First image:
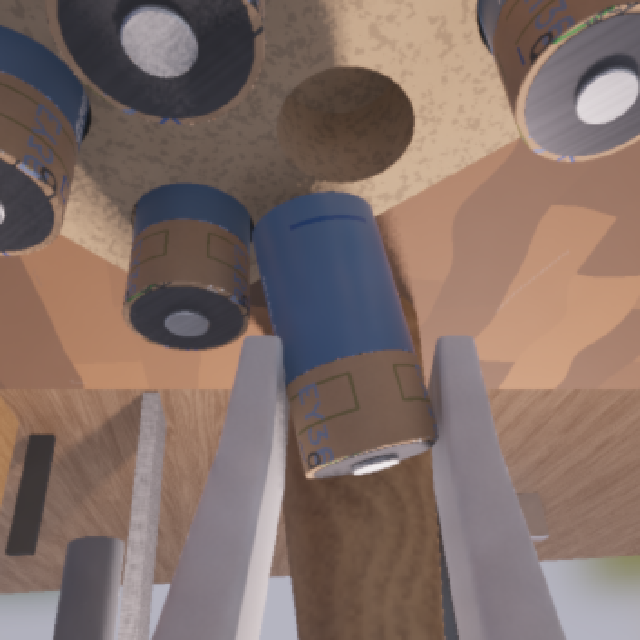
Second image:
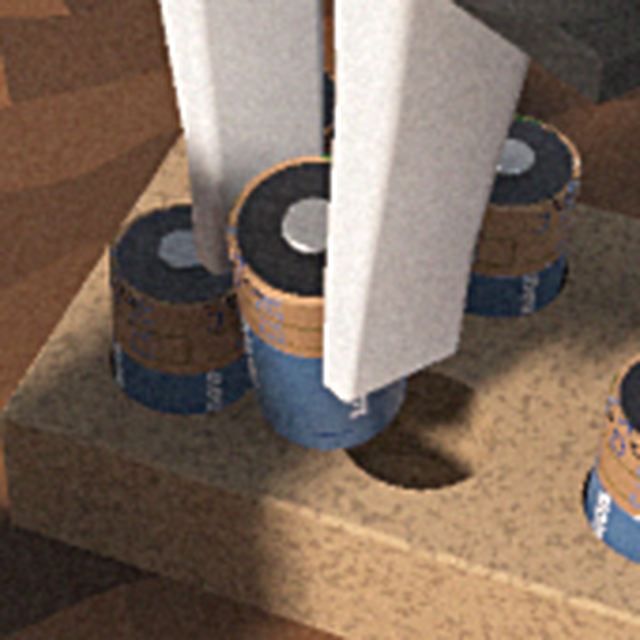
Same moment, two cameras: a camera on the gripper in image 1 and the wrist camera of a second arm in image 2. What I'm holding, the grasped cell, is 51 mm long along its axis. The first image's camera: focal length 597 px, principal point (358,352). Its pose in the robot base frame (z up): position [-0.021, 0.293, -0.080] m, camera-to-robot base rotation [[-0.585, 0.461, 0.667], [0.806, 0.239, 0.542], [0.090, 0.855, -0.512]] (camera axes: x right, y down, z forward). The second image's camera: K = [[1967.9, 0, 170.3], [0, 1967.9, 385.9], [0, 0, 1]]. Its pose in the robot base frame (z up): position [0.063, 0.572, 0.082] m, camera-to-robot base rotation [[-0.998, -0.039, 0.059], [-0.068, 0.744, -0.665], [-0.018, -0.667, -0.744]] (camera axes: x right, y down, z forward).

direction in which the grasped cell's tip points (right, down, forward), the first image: [-0.25, -0.92, 0.30]
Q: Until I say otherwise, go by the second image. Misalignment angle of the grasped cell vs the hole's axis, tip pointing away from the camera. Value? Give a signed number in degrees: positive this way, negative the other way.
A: 15
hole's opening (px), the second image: (417,428)
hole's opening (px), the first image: (346,130)
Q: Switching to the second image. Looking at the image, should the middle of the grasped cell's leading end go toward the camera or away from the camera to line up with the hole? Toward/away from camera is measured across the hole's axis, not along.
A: away
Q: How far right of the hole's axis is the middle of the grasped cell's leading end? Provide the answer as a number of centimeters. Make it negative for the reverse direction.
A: -1.57
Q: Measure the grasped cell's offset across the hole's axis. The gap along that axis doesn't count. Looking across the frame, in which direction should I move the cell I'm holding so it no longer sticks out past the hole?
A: To the right.
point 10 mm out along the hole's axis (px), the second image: (421,390)
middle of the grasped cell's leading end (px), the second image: (329,381)
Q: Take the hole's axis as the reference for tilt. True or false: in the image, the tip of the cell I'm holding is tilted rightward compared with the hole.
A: True
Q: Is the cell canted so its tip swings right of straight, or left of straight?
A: Right
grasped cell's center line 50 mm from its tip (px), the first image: (374,460)
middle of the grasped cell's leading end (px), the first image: (313,227)
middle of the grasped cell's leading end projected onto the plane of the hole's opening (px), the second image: (326,430)
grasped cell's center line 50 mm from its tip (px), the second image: (314,227)
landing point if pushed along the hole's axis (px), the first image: (310,183)
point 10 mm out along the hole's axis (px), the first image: (350,164)
